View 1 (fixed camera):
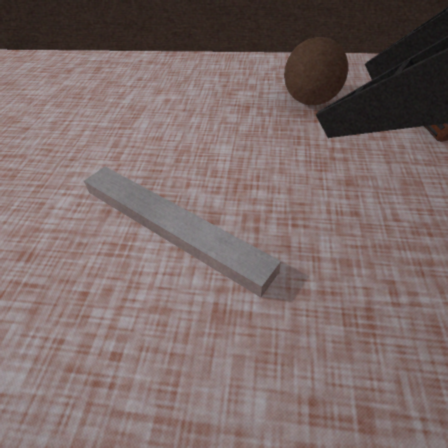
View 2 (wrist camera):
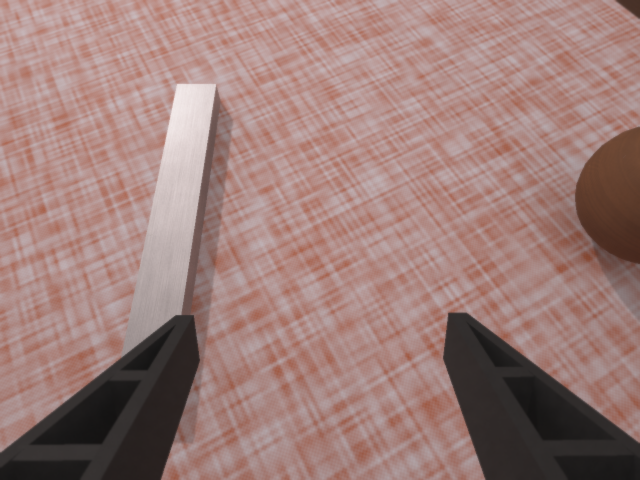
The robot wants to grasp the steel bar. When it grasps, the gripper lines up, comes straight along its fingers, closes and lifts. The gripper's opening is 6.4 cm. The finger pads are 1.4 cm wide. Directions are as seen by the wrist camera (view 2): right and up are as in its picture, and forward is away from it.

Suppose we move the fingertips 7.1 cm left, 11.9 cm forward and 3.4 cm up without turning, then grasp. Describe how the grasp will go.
It's held firmly, and lifts cleanly.

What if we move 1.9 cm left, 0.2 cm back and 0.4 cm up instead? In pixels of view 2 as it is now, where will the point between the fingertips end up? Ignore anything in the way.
[247, 321]

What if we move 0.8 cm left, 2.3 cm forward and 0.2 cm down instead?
[293, 327]

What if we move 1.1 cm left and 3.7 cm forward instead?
[289, 313]

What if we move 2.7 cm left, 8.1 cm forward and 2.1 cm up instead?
[259, 248]
